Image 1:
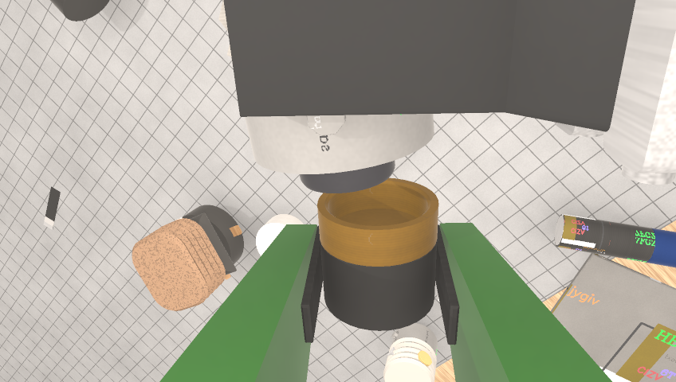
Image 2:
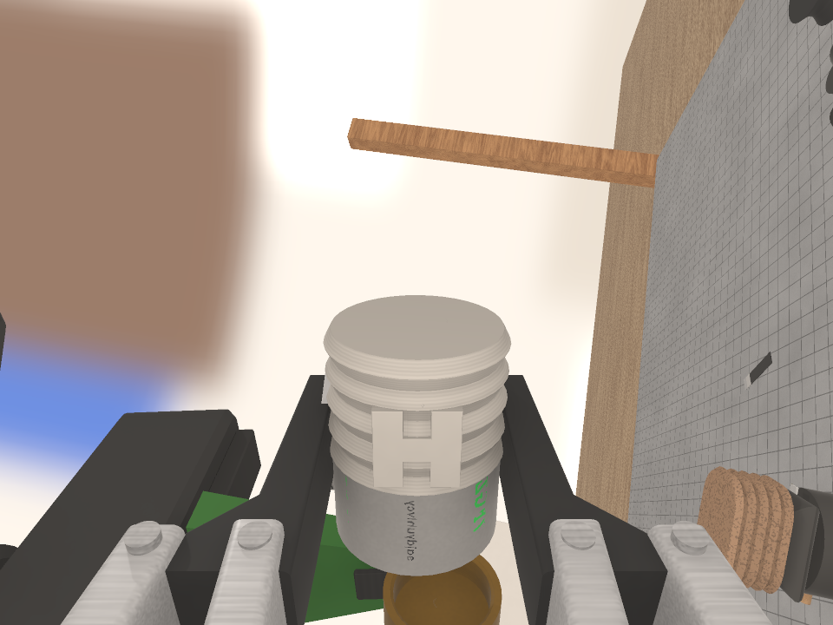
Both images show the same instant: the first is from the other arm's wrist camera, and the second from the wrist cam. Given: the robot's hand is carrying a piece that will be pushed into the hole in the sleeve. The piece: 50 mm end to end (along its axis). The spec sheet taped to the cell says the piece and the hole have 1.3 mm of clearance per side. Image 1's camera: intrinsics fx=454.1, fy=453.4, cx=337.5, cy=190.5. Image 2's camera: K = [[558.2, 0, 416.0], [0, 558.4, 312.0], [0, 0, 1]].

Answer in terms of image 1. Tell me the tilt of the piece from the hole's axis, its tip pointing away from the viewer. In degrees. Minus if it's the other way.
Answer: 0

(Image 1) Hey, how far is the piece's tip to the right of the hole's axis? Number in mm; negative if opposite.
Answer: -6

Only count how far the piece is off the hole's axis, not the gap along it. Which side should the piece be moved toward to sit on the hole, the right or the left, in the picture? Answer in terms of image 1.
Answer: right

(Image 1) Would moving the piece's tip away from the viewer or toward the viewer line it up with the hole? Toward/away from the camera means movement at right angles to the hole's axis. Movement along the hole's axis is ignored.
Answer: away

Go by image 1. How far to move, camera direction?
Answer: 5 mm away from the camera.

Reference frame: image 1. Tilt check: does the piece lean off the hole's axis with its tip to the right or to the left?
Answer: right
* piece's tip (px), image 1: (347, 174)
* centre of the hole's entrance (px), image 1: (377, 200)
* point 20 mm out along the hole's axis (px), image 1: (375, 106)
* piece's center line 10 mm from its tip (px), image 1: (340, 124)
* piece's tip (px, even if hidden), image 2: (416, 539)
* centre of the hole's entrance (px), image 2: (442, 588)
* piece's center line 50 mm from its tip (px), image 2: (417, 323)
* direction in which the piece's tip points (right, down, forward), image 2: [-0.01, 0.94, 0.35]
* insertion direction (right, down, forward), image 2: [0.00, 0.90, 0.44]
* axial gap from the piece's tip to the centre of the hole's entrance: 8 mm
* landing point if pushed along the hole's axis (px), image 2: (416, 566)
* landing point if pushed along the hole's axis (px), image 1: (349, 213)

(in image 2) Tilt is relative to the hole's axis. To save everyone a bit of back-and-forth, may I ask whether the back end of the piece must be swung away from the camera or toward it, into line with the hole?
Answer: Toward

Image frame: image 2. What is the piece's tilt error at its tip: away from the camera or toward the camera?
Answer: The tip is off by 5° toward the camera.
